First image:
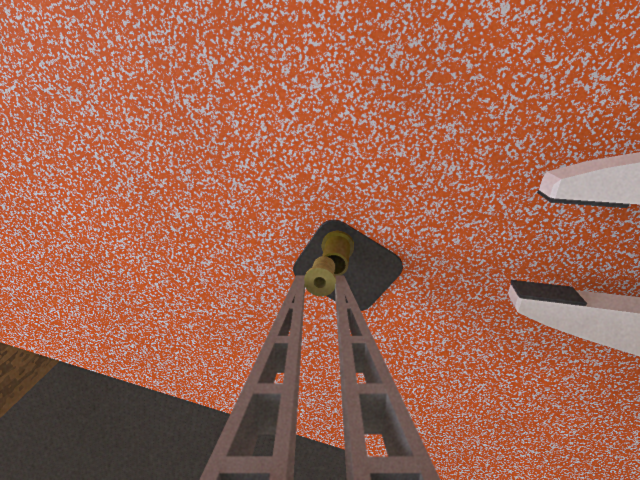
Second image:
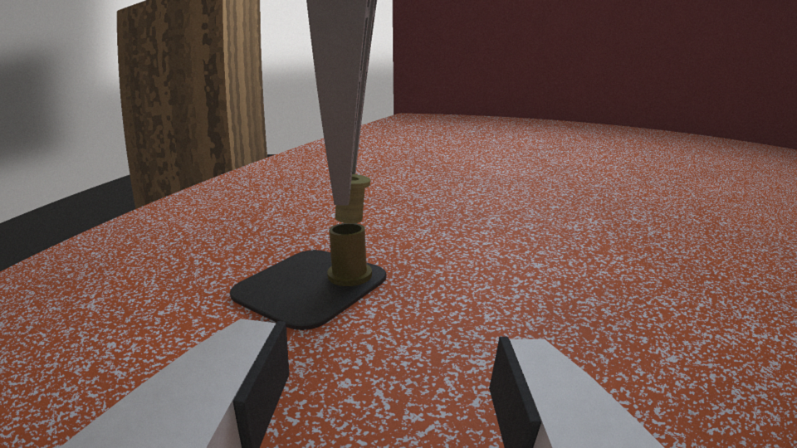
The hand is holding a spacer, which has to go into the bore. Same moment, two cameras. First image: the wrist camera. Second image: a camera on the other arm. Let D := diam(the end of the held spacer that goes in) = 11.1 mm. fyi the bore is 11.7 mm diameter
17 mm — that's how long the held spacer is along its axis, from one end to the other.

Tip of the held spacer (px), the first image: x=324, y=266
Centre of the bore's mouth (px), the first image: x=334, y=264
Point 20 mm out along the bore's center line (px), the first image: x=330, y=288
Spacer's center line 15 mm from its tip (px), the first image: x=320, y=280
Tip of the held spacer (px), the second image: x=348, y=218
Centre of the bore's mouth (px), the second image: x=346, y=228
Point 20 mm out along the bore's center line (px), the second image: x=344, y=179
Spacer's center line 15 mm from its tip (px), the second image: x=351, y=182
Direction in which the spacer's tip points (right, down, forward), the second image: [-0.10, 0.94, 0.32]
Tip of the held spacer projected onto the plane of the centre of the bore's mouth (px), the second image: x=349, y=224
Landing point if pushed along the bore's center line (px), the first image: x=324, y=263
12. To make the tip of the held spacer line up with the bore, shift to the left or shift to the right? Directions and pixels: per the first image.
Right
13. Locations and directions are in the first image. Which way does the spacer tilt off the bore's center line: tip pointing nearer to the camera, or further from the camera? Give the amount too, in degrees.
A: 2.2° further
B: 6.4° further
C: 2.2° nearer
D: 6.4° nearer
B
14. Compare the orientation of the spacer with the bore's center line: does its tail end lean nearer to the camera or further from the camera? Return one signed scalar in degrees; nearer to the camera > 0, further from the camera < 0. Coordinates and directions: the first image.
6.4
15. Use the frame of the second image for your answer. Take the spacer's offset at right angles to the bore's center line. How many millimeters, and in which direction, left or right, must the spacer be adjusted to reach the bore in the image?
0.9 mm, left
